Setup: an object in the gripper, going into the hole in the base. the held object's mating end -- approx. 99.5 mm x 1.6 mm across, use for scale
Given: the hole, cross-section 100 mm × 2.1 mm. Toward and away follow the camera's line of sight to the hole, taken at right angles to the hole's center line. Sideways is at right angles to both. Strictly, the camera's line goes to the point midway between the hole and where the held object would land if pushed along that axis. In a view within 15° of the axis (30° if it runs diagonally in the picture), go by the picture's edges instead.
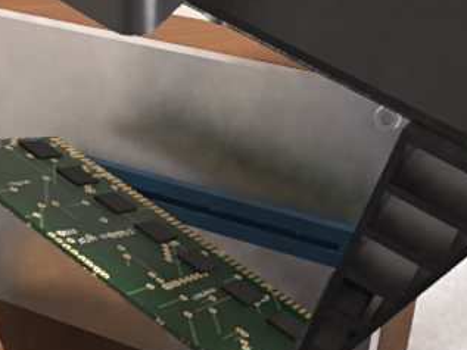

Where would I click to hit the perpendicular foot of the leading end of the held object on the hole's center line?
[148, 219]
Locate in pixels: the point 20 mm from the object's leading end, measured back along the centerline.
[141, 239]
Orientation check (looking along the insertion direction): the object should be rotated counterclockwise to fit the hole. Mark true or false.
True
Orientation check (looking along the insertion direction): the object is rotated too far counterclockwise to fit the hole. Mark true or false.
False
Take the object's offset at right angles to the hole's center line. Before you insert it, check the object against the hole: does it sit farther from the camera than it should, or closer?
Closer
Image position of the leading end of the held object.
[185, 228]
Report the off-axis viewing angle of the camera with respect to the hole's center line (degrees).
35.0
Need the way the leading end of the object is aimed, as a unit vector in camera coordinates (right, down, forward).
[0.44, -0.08, 0.89]
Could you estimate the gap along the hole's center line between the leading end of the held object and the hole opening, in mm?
15
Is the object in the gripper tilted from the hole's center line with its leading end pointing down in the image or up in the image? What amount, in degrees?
9.9 deg down
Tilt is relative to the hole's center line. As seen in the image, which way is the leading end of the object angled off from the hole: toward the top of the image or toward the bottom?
bottom
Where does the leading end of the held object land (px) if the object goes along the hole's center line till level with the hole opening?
[212, 212]
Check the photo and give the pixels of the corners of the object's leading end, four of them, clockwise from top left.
[63, 140], [330, 325], [327, 330], [61, 145]
